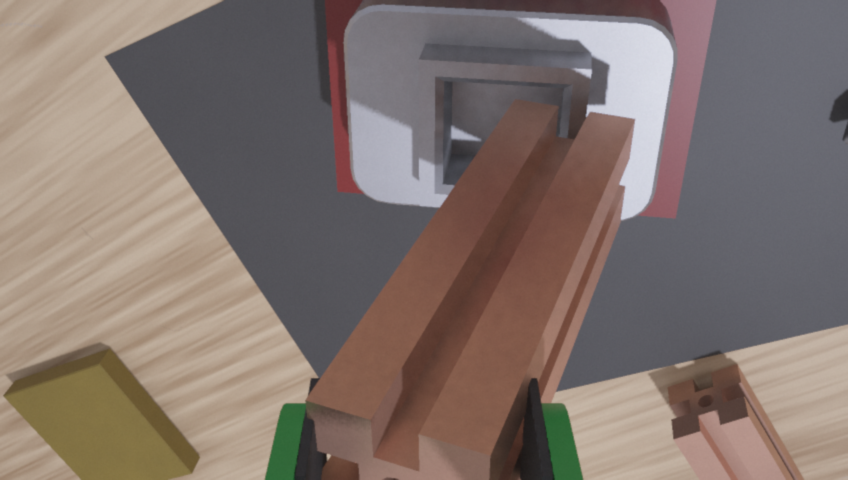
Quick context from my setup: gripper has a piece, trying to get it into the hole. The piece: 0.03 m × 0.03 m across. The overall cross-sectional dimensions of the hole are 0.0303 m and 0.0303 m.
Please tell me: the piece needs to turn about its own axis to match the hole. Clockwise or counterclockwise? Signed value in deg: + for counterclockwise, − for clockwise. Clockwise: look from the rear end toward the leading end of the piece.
0.0
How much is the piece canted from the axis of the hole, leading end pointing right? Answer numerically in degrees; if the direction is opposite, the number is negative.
12.9
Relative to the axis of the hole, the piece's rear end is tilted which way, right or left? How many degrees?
Left, 12.9°
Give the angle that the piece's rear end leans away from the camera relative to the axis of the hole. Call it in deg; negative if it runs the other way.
2.5
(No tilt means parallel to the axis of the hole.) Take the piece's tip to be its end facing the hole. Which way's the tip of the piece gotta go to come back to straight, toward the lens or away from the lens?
Away
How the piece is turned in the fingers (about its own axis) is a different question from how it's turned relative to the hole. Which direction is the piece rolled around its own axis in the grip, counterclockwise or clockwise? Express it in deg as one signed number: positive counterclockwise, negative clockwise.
0.7
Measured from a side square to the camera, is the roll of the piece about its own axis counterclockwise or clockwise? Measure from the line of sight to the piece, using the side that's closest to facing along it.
Counterclockwise
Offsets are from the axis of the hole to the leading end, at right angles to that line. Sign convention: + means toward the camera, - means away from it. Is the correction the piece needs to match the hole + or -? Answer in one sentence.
The correction is +.
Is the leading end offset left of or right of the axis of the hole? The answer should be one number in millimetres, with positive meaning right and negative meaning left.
18
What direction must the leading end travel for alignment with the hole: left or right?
Left
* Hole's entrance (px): (499, 142)
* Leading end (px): (568, 161)
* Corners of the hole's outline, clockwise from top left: (442, 84), (563, 91), (553, 196), (441, 188)
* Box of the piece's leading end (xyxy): [509, 98, 635, 222]
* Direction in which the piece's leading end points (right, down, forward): [0.37, -0.54, 0.75]
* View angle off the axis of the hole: 27.2°
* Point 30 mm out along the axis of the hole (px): (489, 200)
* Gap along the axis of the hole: 4 mm
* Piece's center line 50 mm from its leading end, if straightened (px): (564, 275)
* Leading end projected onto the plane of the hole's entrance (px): (569, 154)
